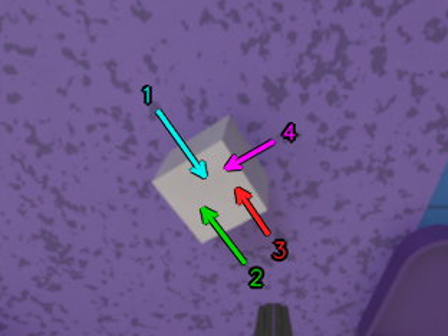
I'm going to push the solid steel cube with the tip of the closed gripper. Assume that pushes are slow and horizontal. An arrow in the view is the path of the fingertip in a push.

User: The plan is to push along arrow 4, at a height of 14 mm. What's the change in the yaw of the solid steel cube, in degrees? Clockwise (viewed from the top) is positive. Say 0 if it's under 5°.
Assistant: 0
